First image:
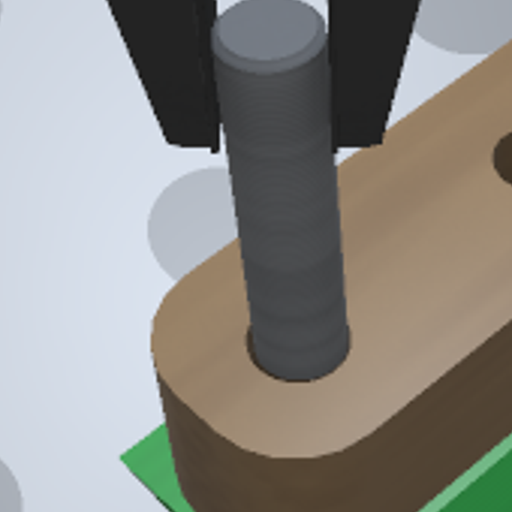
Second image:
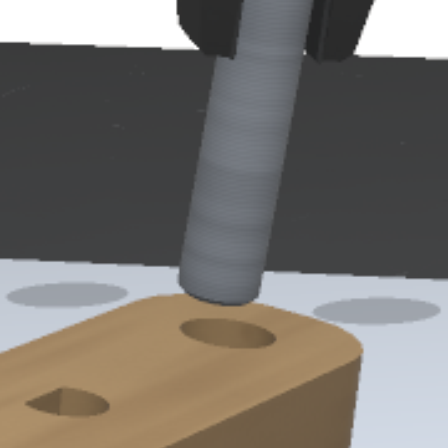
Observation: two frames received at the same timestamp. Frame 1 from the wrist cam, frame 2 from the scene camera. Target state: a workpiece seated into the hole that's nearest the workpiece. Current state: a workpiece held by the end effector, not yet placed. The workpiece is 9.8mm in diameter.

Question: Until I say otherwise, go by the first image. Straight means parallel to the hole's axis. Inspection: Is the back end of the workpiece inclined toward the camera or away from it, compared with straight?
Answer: The back end is inclined 4° away from the camera.

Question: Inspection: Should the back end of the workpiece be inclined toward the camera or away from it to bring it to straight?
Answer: The back end should be inclined 4° toward the camera.

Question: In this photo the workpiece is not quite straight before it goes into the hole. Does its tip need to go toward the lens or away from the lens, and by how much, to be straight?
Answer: Away from the lens, 4°

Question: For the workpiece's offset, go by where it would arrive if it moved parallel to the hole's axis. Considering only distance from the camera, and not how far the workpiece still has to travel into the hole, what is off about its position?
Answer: It is too close to the camera

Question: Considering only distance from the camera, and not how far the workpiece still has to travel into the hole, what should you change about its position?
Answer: Move it farther from the camera

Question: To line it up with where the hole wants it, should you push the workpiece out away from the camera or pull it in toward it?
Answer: Push out

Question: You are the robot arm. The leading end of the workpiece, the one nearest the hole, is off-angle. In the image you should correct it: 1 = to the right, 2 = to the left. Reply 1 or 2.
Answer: 2

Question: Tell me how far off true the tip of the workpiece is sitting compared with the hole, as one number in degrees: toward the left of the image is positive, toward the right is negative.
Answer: -2°
